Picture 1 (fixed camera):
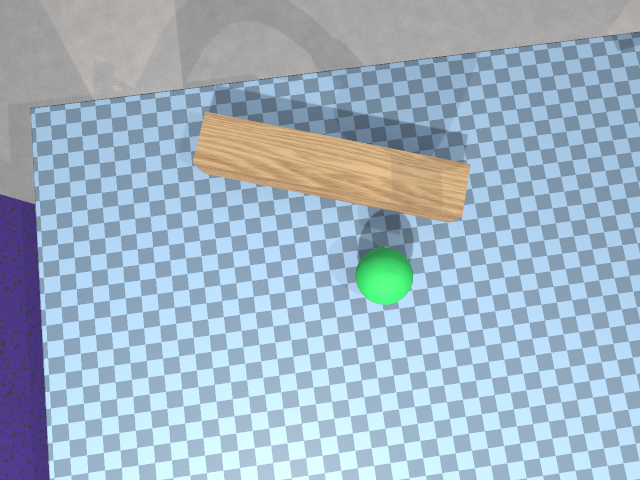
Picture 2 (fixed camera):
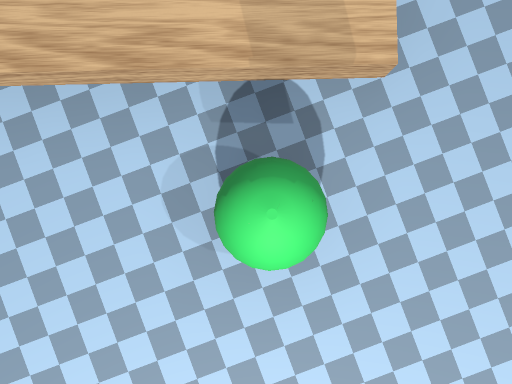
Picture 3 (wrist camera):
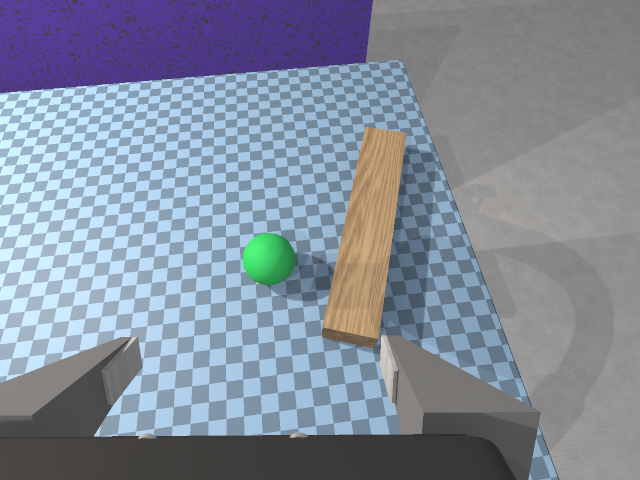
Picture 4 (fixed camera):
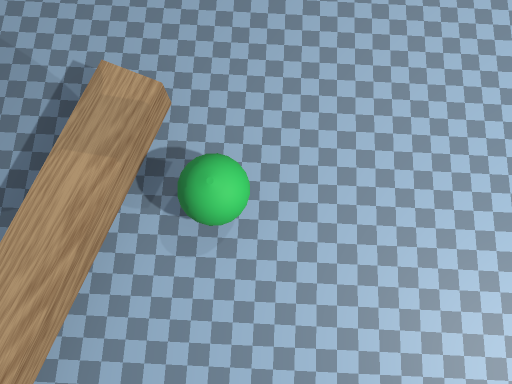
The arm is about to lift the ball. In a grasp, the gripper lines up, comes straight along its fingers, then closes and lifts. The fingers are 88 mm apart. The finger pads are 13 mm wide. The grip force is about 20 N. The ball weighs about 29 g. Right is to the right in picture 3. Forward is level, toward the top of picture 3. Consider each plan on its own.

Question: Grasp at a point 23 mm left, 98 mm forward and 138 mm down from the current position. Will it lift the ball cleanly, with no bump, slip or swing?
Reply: No.

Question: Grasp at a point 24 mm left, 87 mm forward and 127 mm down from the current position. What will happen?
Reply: The fingers miss it, and close on air.

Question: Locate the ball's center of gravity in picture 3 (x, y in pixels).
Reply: [269, 259]

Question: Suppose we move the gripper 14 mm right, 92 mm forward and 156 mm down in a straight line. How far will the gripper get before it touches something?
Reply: About 161 mm

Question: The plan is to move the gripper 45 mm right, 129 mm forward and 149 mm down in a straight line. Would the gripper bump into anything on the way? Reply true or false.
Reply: true

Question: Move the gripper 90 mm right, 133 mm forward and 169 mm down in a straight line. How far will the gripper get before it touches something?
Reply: About 204 mm
